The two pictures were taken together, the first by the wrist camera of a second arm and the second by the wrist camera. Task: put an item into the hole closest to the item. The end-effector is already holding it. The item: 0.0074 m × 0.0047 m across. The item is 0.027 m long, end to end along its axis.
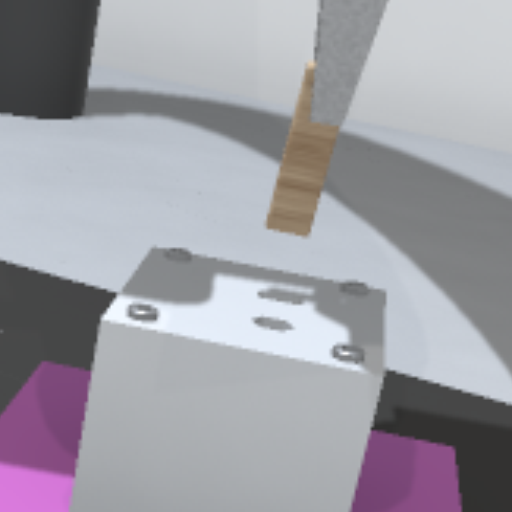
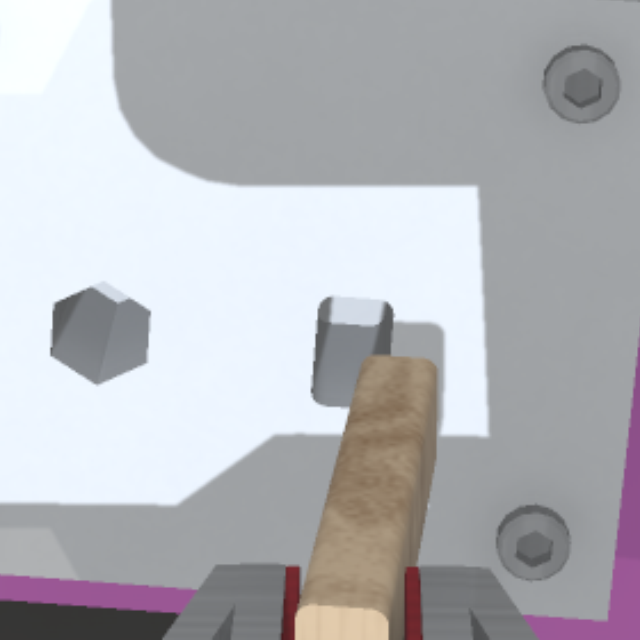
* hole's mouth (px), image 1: (280, 297)
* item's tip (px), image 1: (287, 228)
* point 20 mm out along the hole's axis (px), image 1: (305, 181)
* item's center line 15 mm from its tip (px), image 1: (310, 142)
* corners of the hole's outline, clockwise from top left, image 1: (259, 289), (303, 298), (302, 305), (256, 296)
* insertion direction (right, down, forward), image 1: [-0.12, 0.91, 0.39]
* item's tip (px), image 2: (398, 412)
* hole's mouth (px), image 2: (352, 353)
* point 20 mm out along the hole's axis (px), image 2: (350, 499)
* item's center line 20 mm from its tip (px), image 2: (358, 594)
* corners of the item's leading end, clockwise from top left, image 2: (360, 354), (438, 358), (436, 471), (359, 465)
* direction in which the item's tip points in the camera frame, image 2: [0.12, -0.24, 0.96]
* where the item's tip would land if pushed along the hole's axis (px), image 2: (396, 337)
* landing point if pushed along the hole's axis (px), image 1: (273, 292)

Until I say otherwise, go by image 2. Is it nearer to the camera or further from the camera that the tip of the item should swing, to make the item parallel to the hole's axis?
further

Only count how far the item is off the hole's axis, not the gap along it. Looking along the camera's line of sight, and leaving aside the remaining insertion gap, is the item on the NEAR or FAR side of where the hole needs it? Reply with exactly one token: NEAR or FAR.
NEAR

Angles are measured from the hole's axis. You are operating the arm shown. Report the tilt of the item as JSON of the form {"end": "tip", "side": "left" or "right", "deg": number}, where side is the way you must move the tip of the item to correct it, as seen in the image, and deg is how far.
{"end": "tip", "side": "left", "deg": 7}

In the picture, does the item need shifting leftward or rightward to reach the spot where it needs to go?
It needs shifting leftward.

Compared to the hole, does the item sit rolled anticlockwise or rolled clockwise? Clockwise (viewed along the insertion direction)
anticlockwise

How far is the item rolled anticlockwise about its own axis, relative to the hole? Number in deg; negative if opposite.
+4

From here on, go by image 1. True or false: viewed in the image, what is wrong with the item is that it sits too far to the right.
False
